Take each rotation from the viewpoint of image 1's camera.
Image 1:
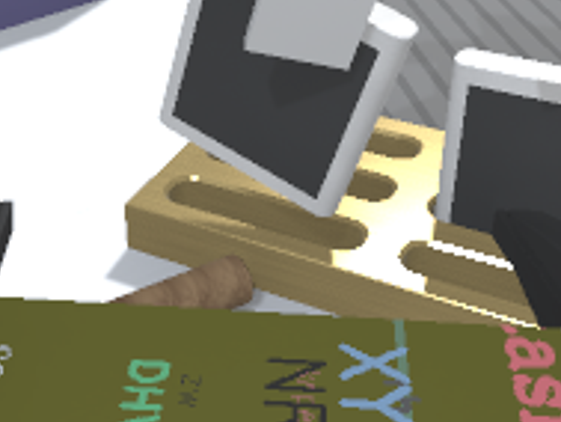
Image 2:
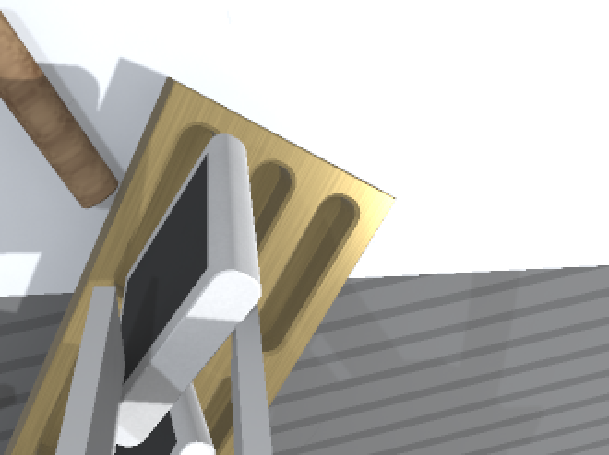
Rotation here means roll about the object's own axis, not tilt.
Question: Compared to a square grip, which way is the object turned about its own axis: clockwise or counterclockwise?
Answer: clockwise
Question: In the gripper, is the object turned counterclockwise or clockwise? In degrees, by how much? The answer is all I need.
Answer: clockwise, 31°
